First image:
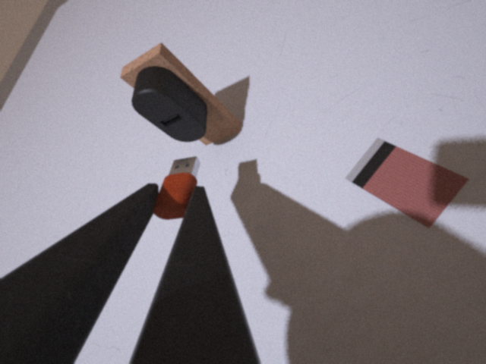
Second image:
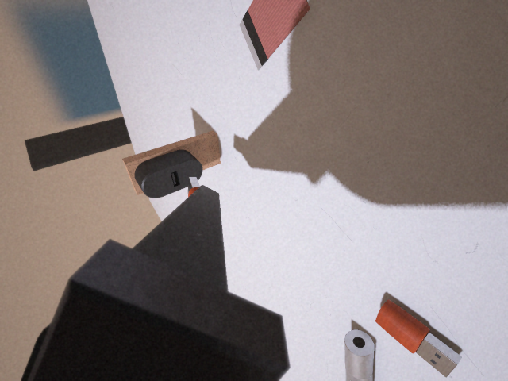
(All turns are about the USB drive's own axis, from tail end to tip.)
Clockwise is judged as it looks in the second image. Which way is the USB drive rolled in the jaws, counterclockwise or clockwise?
Counterclockwise
